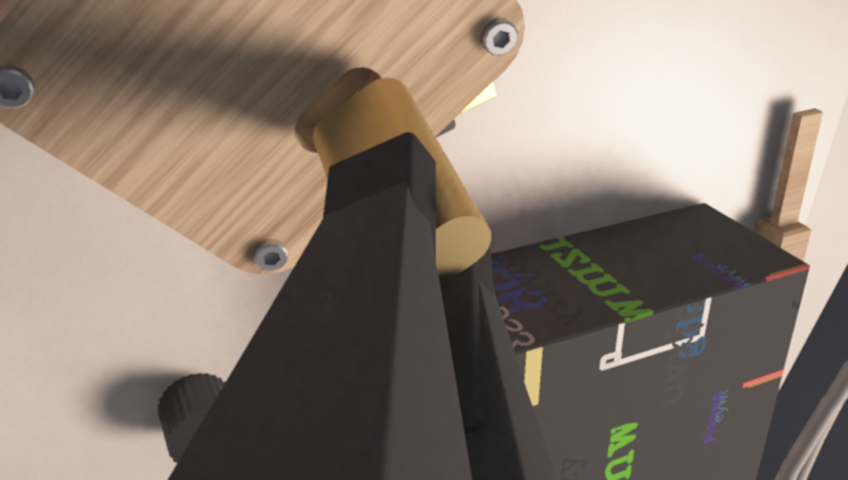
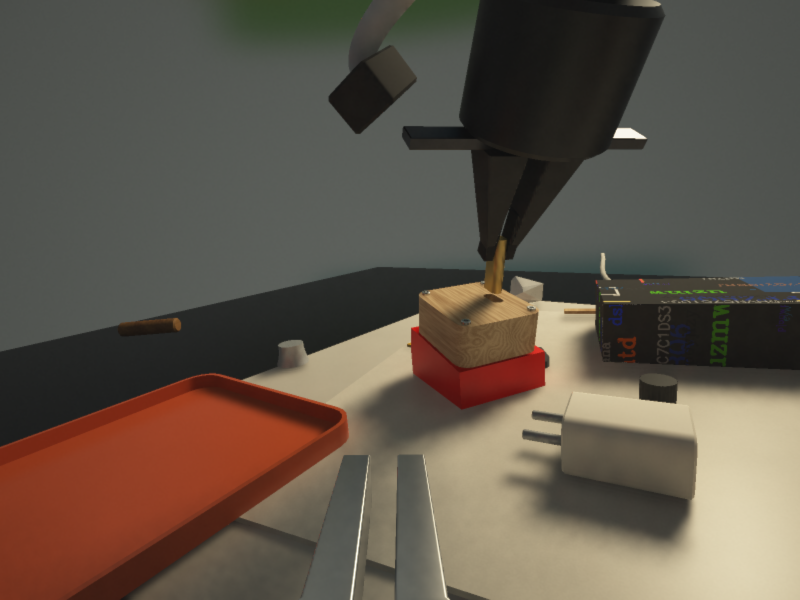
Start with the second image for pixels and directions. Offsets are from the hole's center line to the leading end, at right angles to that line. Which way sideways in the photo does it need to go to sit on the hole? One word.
right
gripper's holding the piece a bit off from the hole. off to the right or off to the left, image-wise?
to the left
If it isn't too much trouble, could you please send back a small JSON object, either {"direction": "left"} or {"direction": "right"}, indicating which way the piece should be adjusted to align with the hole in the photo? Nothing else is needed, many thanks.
{"direction": "right"}
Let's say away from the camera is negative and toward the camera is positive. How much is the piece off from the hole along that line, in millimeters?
-2.3 mm
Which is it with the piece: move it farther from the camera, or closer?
Move it closer to the camera, 2.3 mm.
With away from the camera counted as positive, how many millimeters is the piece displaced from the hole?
2.3 mm
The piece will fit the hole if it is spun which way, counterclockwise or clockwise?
counterclockwise
